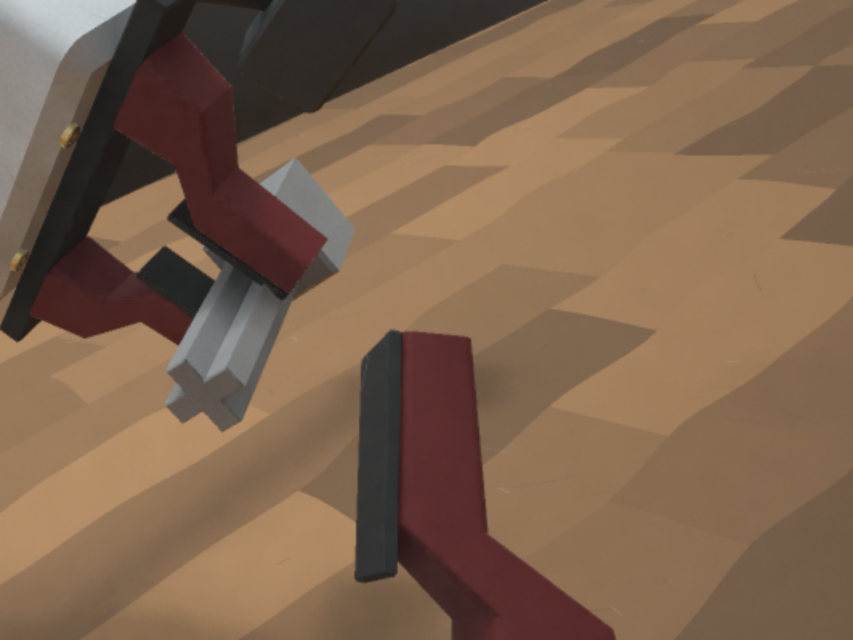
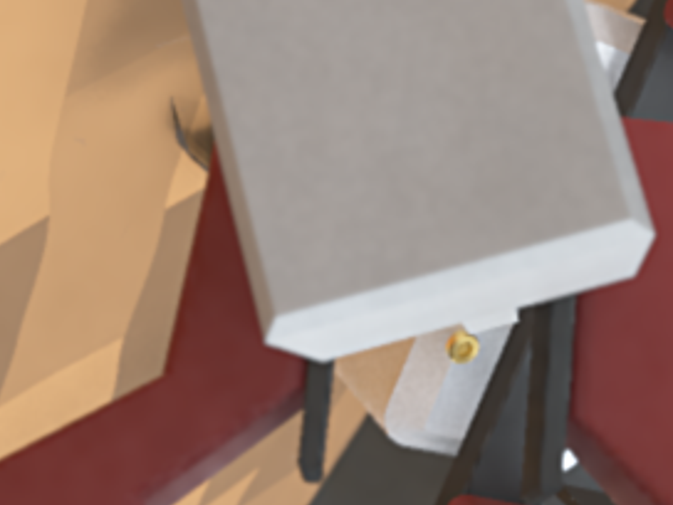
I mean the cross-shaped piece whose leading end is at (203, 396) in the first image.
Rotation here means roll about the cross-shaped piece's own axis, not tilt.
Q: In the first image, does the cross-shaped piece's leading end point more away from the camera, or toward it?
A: toward

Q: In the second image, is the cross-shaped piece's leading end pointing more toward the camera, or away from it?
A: away

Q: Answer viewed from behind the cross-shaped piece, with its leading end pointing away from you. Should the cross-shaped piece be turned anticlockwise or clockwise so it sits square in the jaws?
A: clockwise
